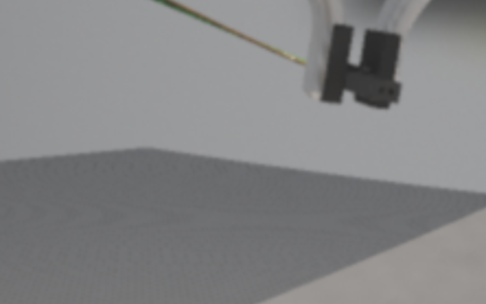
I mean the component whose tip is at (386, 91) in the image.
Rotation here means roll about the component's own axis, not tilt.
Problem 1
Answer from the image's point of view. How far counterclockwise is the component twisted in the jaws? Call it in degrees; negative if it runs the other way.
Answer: -2
